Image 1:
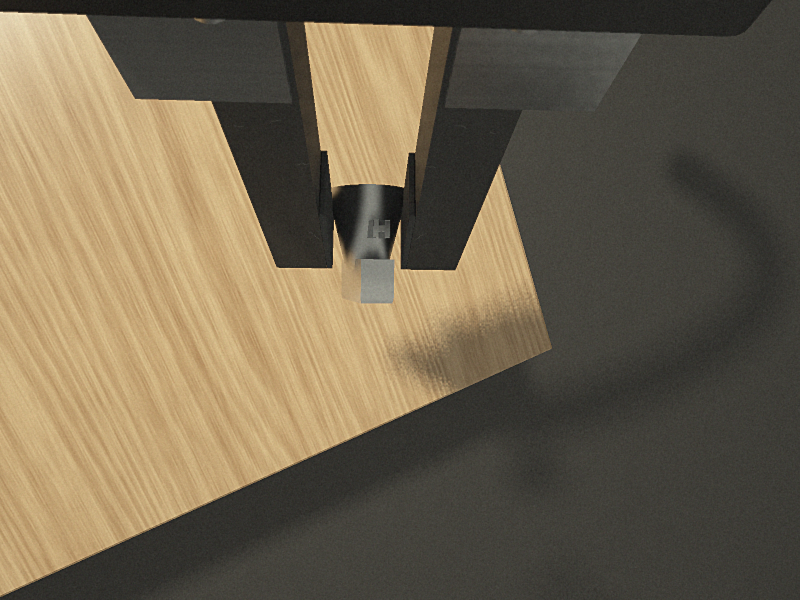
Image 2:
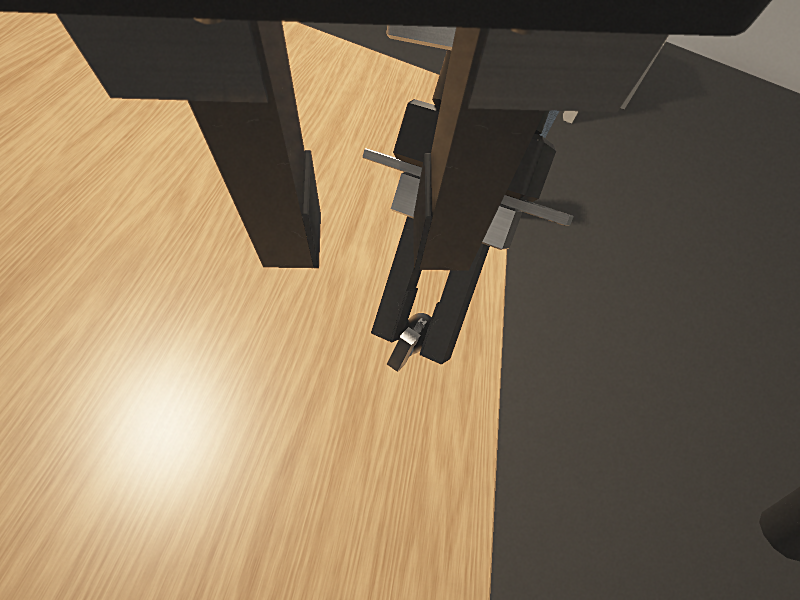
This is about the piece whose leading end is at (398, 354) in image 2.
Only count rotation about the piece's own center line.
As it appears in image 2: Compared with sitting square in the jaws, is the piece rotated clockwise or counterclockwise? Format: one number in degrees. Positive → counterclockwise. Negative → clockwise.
-13
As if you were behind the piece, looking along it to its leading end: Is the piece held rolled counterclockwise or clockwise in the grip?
counterclockwise
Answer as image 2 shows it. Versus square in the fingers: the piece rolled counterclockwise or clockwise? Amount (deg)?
13° clockwise
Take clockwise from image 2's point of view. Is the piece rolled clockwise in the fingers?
yes
